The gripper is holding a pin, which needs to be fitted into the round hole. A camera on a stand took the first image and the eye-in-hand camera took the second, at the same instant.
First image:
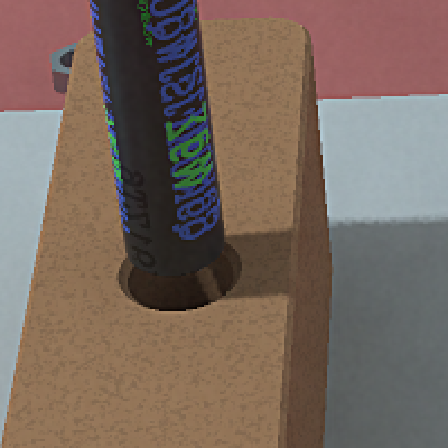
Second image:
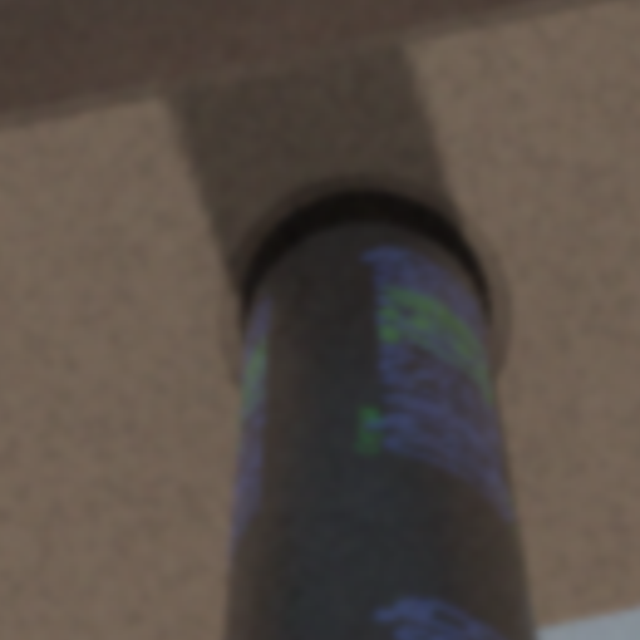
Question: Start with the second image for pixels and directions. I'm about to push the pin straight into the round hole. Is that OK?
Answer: Yes. It's lined up and straight, so guide it straight in.
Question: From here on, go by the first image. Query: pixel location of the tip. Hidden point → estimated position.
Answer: (176, 250)
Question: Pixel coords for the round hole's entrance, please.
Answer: (179, 271)
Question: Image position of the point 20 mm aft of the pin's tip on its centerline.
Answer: (160, 130)
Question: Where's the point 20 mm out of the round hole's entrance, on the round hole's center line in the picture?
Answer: (164, 152)
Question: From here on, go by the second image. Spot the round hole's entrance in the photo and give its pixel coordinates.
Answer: (365, 318)
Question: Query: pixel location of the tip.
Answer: (366, 336)
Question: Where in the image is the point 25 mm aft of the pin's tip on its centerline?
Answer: (372, 468)
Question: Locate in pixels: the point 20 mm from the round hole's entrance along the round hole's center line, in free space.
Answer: (369, 417)
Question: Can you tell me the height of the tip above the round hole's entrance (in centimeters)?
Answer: 0.4
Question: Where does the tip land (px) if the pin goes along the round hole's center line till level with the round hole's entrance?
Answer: (366, 319)
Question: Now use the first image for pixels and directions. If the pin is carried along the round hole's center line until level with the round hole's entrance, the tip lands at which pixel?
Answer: (179, 271)
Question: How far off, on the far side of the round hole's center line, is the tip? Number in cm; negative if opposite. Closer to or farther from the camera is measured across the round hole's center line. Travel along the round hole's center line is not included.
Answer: 0.0
